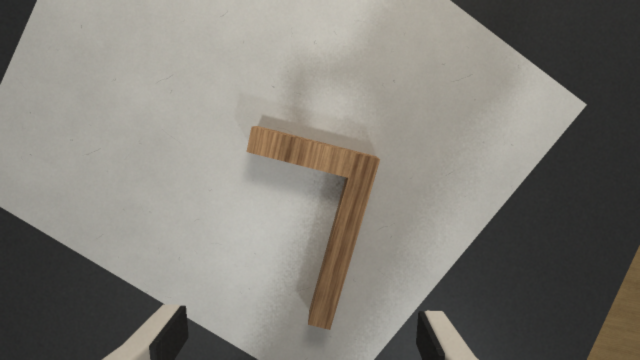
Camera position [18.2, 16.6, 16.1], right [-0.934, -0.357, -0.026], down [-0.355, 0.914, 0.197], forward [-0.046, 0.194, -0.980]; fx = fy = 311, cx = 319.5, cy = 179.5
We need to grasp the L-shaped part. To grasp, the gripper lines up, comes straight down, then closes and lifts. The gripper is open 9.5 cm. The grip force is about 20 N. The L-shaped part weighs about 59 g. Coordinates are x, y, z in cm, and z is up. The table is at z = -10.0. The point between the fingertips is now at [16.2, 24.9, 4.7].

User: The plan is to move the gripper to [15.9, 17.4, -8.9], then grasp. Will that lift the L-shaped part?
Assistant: No

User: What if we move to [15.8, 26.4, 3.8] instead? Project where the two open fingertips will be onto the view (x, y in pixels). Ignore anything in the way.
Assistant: [195, 340] and [405, 346]

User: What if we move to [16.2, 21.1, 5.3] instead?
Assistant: [207, 250] and [464, 255]

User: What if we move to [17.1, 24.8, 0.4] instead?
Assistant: [206, 264] and [380, 268]
